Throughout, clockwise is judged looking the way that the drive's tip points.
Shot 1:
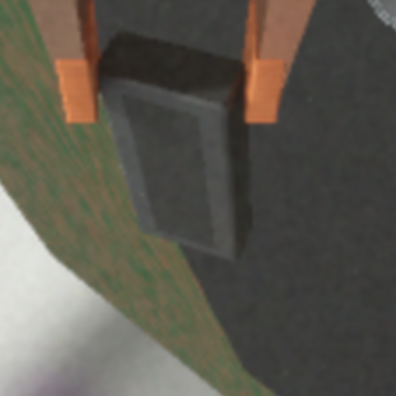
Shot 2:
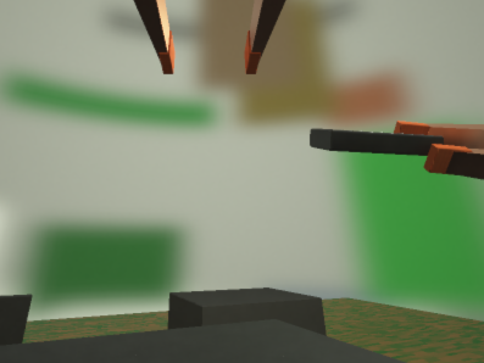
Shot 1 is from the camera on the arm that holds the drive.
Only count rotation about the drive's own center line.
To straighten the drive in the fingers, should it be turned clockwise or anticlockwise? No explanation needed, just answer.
anticlockwise
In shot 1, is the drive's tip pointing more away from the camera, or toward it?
away
